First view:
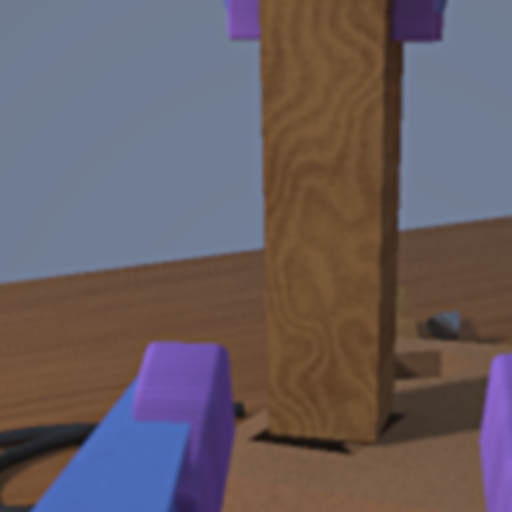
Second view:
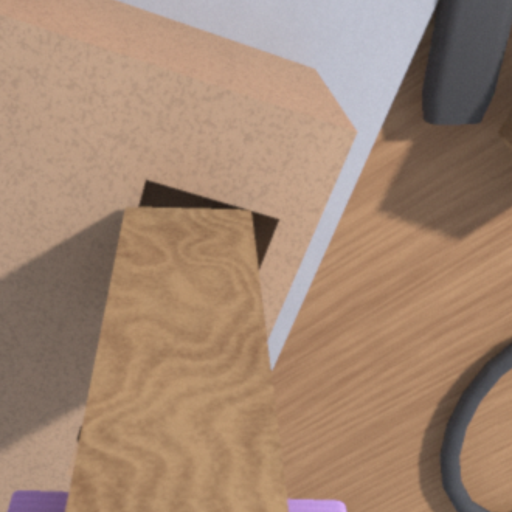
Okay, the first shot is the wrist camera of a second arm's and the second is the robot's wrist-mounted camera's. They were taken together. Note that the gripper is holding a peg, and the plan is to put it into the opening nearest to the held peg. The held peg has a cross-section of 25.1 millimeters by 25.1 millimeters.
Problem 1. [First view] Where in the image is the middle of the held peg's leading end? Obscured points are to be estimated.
[333, 422]

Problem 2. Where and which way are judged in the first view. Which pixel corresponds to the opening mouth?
[328, 427]

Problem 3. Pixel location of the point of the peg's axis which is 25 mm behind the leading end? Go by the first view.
[334, 321]

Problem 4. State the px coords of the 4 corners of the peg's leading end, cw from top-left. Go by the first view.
[299, 401], [388, 409], [371, 445], [275, 436]

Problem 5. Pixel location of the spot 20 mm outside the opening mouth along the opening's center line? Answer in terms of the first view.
[323, 346]

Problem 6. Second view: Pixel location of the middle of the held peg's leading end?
[186, 267]

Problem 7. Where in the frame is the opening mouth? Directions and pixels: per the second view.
[191, 265]

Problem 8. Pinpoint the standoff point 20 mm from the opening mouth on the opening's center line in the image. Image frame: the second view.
[198, 310]

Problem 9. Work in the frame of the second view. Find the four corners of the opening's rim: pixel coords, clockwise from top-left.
[145, 179], [279, 219], [231, 340], [109, 308]

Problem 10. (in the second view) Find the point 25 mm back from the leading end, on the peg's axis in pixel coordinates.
[184, 321]

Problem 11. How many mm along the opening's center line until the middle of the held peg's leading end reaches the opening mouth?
1.4 mm

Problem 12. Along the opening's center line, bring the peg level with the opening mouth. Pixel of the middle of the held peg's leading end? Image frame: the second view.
[185, 264]

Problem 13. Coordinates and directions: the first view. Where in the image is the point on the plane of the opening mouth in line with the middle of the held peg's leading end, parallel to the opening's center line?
[333, 427]

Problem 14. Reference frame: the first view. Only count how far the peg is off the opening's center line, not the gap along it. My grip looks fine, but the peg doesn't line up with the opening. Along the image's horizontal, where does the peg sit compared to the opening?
To the right of it.

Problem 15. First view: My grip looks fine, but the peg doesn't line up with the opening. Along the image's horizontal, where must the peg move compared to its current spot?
To the left of it.

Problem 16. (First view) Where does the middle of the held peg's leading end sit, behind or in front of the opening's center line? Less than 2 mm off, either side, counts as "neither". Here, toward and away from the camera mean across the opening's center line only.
neither

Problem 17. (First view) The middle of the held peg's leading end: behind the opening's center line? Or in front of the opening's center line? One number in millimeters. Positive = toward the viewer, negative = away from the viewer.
0.6

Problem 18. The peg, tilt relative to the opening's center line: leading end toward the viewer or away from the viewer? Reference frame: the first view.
away

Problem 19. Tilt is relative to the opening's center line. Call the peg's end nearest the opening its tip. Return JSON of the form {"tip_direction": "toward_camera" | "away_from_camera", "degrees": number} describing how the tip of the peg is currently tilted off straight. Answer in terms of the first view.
{"tip_direction": "away_from_camera", "degrees": 2.8}

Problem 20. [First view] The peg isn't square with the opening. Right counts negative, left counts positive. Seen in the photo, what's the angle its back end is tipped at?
-3.9°

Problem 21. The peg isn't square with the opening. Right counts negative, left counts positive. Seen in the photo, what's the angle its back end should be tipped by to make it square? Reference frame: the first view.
3.9°

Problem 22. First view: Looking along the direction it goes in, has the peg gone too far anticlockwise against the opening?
Yes

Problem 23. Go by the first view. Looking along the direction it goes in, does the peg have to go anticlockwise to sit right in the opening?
No

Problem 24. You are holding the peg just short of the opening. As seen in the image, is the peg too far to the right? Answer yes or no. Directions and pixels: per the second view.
No

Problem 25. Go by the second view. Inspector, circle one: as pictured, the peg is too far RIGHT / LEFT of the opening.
Left
